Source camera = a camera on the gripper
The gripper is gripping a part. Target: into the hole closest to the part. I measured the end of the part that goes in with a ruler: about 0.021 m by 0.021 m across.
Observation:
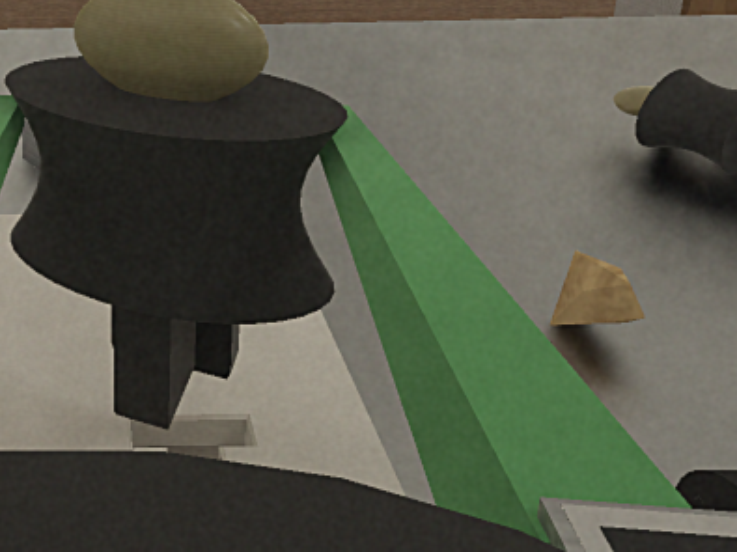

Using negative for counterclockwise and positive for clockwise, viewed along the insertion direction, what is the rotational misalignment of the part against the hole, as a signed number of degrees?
+23.1°
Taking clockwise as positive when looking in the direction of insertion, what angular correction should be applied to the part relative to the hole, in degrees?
-23.1°
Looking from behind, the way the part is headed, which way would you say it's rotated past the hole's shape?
Clockwise.
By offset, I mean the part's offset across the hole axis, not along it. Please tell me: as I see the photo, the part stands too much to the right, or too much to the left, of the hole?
Too much to the left
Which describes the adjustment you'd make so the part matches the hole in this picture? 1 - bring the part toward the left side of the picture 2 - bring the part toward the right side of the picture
2
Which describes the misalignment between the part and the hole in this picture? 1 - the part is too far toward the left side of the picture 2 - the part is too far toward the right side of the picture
1
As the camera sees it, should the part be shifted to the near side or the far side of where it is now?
the far side
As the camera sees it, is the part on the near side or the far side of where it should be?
the near side
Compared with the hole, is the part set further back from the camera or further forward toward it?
Further forward
